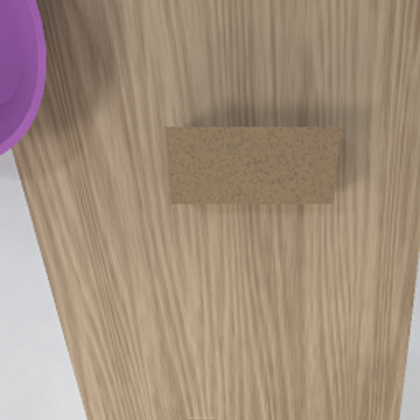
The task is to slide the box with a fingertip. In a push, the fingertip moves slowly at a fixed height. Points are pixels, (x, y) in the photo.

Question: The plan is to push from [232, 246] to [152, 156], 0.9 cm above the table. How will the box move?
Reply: It slides, and turns clockwise by about 30° (seen from above).
